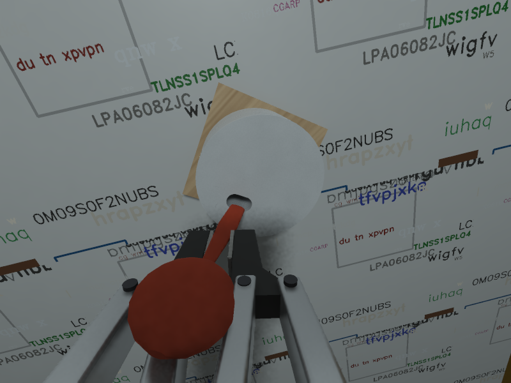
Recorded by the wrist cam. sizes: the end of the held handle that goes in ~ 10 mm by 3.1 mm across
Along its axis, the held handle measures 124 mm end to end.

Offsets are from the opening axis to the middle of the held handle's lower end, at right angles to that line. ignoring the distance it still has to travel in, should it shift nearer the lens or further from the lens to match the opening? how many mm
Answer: nearer the lens, 2.4 mm

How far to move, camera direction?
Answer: 2.4 mm toward the camera.

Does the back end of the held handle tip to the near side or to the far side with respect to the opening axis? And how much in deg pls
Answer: near side, 13.6°

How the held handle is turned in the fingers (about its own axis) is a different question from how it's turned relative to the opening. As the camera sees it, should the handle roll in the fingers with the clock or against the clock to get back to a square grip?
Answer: against the clock

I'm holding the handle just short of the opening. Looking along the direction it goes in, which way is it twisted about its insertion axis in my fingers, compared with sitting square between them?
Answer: Clockwise

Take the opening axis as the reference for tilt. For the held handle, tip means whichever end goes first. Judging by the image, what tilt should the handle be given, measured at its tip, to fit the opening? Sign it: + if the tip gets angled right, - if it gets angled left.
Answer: -9.2°

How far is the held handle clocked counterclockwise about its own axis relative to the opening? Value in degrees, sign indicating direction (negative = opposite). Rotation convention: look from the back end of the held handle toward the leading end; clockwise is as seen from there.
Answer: 2.6

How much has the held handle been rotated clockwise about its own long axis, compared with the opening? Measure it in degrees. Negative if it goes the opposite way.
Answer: -2.6

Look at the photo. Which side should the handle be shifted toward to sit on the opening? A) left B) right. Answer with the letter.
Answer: B

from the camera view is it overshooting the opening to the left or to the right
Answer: to the left
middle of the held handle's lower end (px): (238, 206)
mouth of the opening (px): (239, 202)
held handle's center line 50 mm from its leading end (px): (224, 231)
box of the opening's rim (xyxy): [226, 194, 251, 211]
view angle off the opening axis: 25.7°
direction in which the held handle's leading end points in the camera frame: [0.07, -0.18, 0.98]
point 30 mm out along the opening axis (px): (242, 225)
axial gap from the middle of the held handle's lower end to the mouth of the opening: 0.9 mm
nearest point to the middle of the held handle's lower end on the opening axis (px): (239, 203)
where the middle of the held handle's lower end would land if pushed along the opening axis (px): (238, 206)
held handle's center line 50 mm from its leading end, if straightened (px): (243, 251)
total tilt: 16.3°
